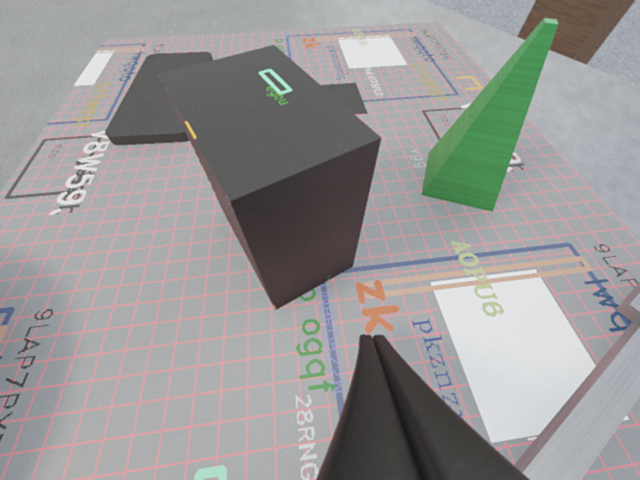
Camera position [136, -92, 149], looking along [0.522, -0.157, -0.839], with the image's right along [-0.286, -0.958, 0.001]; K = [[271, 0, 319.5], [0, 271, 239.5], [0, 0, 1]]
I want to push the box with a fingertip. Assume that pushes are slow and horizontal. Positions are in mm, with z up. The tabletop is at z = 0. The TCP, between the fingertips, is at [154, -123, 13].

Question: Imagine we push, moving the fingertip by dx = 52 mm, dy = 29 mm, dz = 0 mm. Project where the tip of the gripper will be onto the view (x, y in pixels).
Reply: [286, 269]

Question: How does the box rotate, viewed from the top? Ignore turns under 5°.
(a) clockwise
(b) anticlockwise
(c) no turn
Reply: a
